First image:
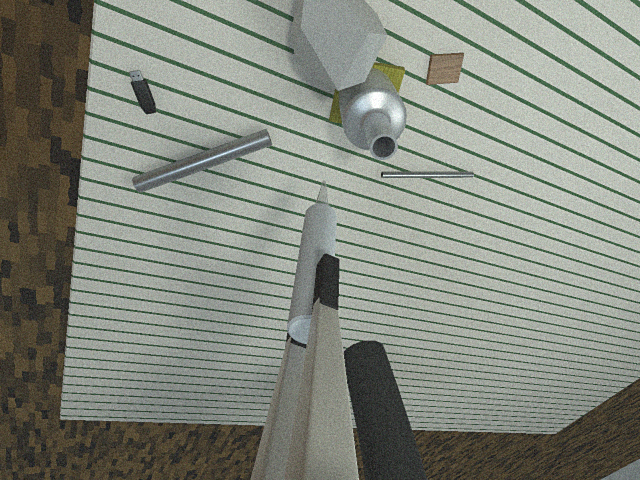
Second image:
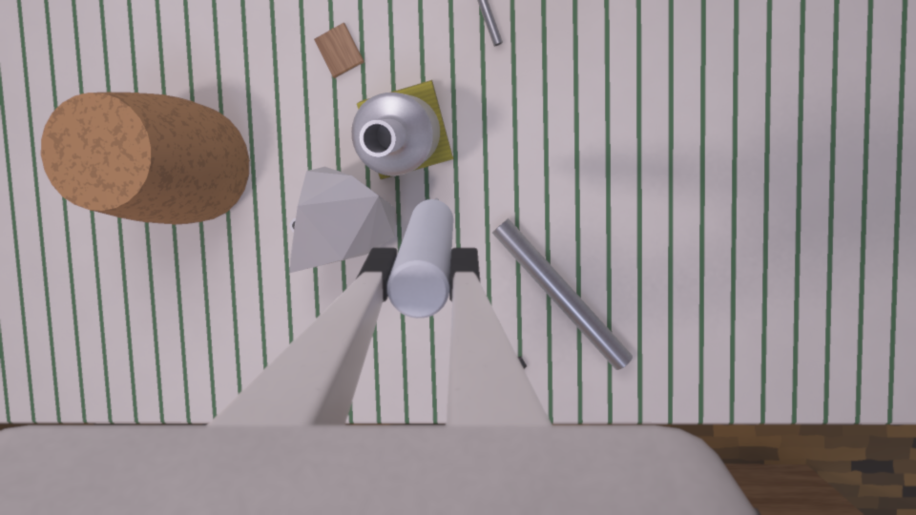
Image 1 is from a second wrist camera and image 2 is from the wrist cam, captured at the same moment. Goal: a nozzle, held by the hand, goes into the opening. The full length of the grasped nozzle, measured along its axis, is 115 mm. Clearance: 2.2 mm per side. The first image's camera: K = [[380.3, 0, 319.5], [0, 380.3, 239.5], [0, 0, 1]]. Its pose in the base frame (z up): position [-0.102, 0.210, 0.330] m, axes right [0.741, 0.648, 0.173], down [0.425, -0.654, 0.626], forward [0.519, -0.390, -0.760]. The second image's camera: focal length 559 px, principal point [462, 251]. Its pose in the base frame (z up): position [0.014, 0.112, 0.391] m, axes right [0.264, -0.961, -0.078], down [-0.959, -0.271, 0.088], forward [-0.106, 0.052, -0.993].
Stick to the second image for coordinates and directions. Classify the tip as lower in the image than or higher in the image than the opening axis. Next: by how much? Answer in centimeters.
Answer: lower, 2.7 cm
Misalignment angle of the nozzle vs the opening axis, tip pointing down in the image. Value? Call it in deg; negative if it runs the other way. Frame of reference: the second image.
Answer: -4
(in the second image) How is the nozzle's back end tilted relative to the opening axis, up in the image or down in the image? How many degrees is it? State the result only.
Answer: down, 4 degrees
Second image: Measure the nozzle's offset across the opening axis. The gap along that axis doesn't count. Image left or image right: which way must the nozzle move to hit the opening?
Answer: Image left
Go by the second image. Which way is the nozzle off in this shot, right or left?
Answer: It's off to the right.
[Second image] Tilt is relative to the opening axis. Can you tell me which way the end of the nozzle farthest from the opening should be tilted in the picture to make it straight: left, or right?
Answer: Left
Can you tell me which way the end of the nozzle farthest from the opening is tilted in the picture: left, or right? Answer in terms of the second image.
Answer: Right
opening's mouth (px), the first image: [383, 147]
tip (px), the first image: [324, 182]
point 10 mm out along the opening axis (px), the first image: [386, 154]
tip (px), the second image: [436, 199]
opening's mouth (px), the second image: [377, 138]
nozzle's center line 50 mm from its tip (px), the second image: [430, 228]
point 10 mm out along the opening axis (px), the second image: [373, 139]
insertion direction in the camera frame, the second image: [0.04, -0.24, 0.97]
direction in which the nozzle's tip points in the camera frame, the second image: [0.00, -0.31, 0.95]
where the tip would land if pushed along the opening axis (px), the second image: [439, 194]
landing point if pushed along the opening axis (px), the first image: [323, 169]
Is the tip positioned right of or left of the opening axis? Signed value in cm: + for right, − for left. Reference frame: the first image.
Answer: -4.0
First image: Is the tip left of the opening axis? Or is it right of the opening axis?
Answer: left
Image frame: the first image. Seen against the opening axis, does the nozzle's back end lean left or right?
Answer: left
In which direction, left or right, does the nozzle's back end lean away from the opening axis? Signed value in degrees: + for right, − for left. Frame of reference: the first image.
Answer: -4
